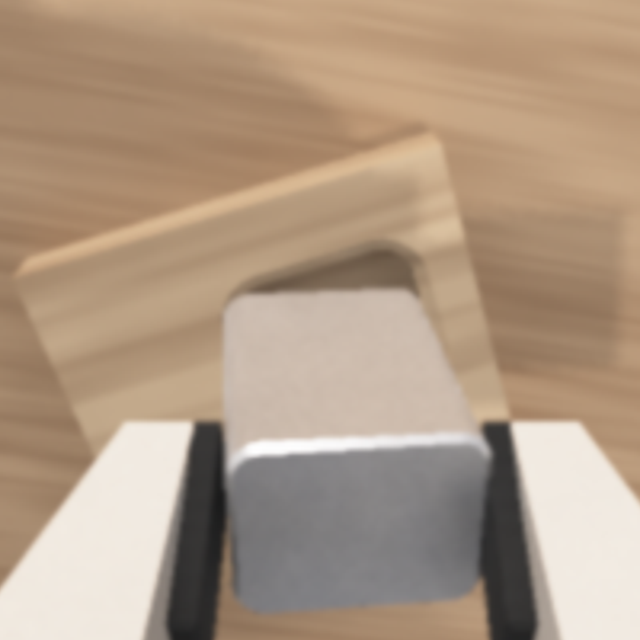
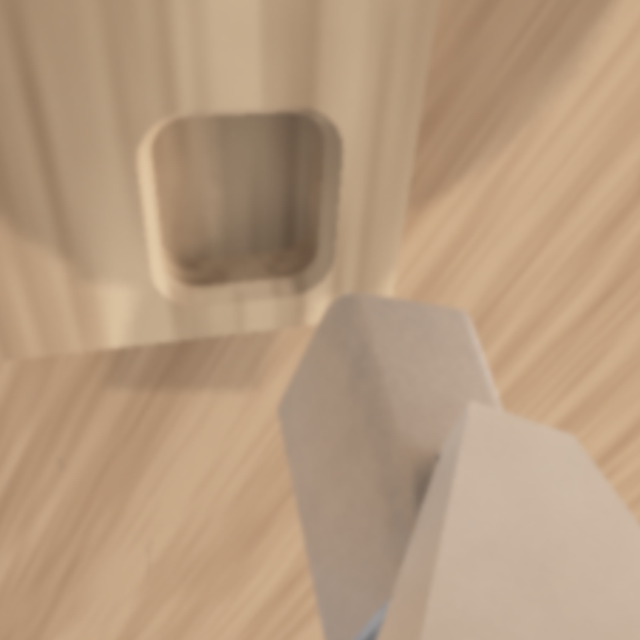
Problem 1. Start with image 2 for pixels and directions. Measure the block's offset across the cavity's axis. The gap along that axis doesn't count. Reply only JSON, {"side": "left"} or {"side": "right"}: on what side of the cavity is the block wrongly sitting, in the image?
{"side": "right"}
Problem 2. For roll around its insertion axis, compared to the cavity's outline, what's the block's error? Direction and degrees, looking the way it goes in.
Clockwise 17°
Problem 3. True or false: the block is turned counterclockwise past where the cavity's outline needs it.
False
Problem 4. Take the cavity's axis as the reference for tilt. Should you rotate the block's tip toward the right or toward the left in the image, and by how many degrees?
Toward the left, 4°
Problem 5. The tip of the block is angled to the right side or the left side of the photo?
It is angled to the right side.
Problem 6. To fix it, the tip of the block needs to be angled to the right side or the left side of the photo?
It needs to be angled to the left side.
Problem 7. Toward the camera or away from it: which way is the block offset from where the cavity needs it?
Away
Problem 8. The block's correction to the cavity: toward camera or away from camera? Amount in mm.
Toward camera, 2.2 mm.
